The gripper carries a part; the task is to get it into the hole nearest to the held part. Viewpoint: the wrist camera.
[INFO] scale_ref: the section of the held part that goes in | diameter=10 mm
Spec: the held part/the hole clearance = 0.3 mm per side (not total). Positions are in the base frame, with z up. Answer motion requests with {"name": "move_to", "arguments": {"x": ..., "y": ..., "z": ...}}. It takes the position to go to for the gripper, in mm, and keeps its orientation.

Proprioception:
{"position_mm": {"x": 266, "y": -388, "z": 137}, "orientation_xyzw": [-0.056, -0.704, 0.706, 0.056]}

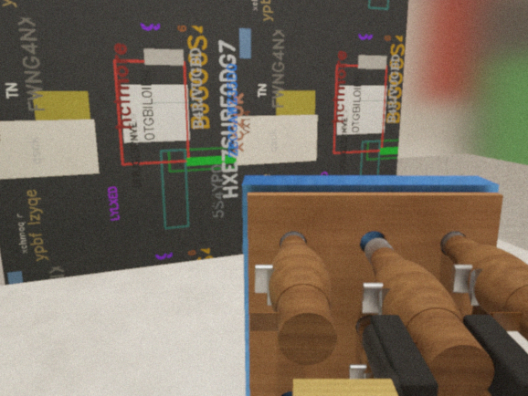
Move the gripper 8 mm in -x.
{"name": "move_to", "arguments": {"x": 258, "y": -388, "z": 137}}
